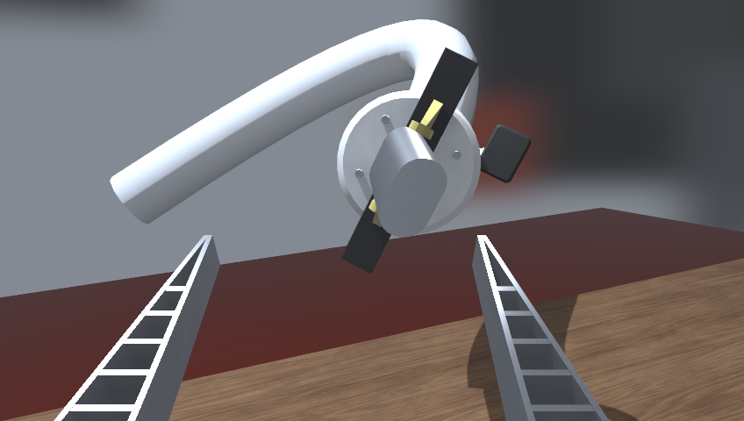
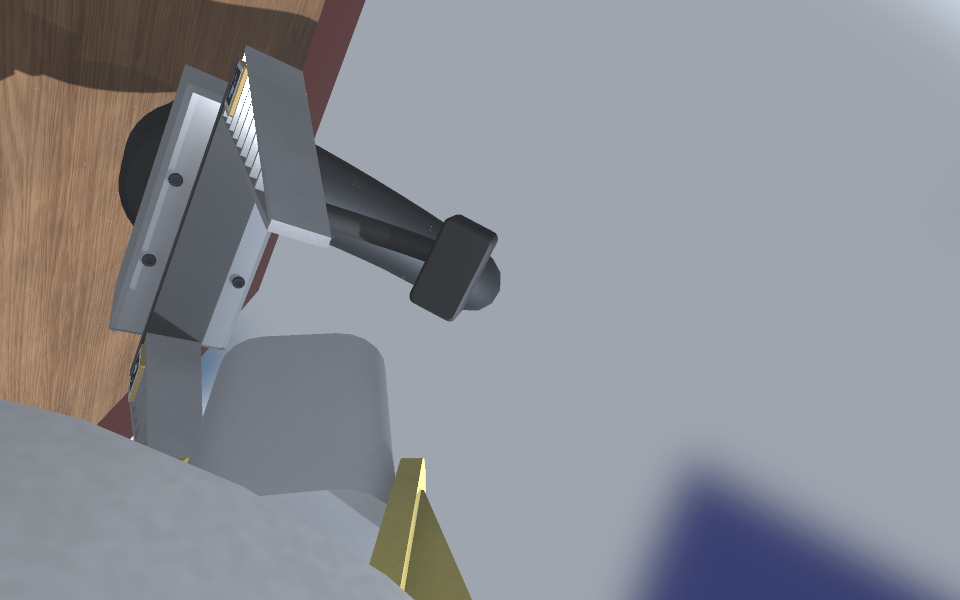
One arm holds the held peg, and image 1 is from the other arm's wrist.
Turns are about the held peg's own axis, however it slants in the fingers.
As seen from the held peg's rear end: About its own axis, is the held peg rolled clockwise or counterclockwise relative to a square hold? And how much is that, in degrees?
clockwise, 3.4°
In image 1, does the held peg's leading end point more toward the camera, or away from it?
toward
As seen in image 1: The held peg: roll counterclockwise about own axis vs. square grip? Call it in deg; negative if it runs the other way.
3.4
